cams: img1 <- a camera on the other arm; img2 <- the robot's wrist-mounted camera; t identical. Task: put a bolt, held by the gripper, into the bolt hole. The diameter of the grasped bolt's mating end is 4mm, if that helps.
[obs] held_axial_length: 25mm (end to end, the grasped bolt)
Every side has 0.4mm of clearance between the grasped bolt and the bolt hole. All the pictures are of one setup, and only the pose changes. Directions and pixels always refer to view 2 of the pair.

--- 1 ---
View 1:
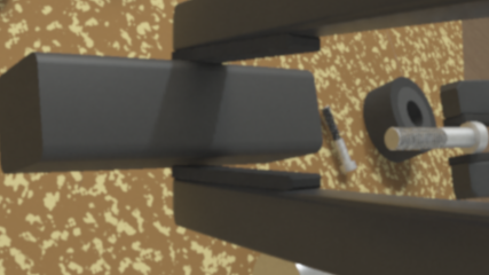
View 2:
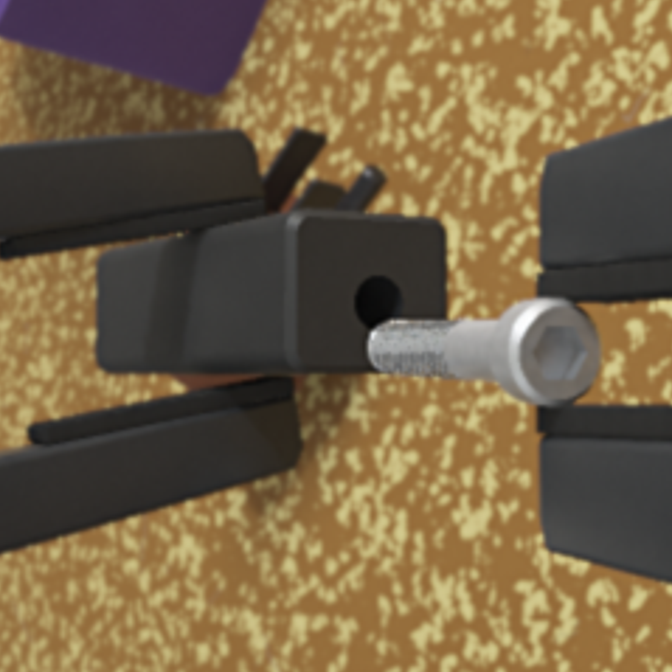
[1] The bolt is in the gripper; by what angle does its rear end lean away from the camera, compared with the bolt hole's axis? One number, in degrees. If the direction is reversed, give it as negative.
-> -7.8

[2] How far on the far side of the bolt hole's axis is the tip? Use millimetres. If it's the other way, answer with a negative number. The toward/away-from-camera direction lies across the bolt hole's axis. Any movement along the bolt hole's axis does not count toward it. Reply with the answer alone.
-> -9

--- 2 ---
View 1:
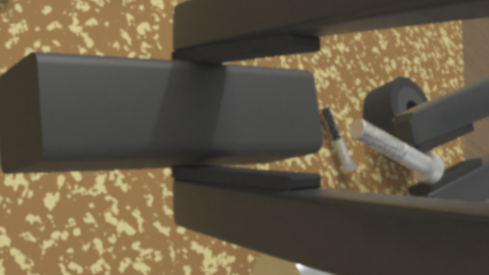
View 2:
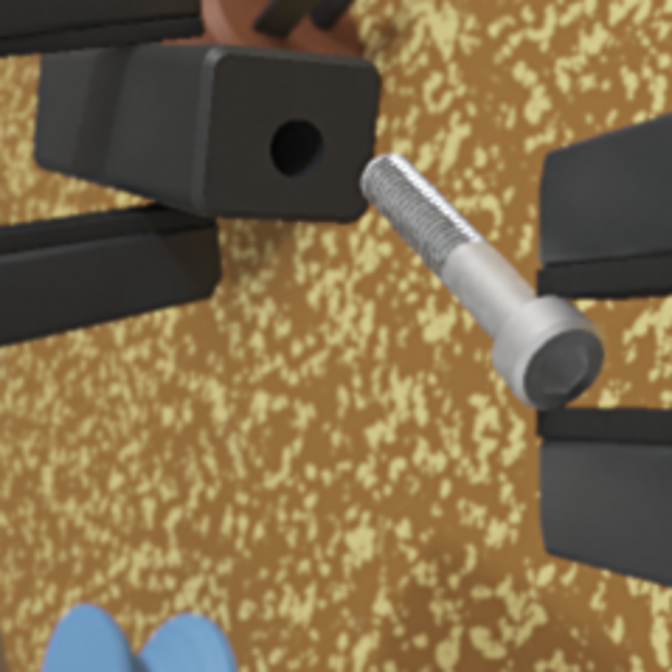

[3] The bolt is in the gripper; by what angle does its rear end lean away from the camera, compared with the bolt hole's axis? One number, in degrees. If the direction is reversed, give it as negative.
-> 2.1

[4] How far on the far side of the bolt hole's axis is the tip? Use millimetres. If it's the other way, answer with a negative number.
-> -1

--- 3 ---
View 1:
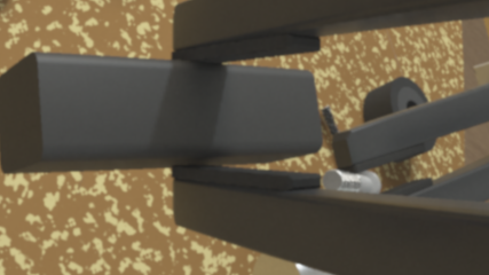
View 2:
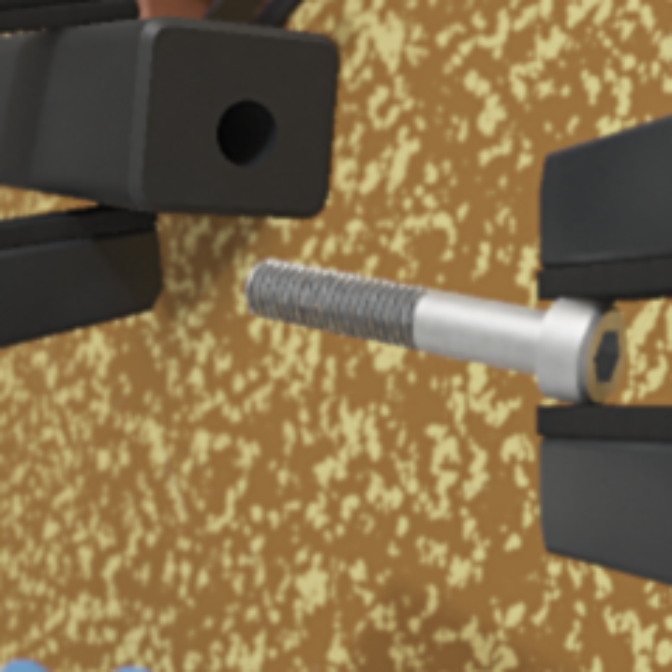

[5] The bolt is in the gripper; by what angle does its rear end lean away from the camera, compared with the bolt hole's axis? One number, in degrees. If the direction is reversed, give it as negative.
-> 26.0

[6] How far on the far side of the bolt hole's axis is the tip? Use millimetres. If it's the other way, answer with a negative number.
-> -1

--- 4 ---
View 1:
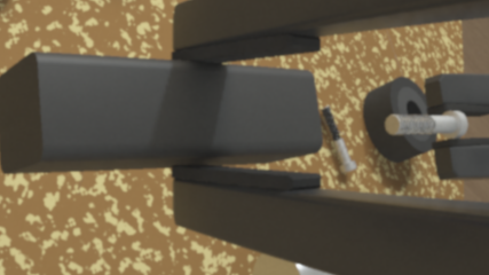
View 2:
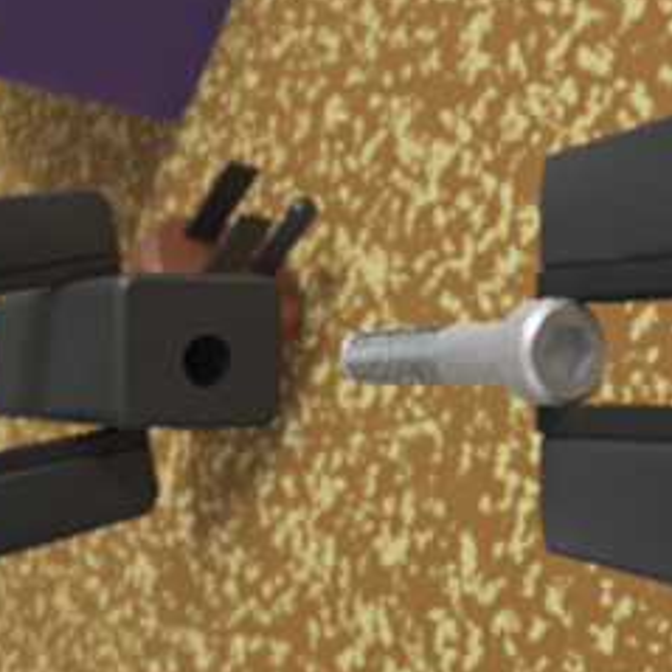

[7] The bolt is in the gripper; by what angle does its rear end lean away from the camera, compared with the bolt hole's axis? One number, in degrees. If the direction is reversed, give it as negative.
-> 0.0

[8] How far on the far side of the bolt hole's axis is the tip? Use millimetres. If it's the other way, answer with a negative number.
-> 0
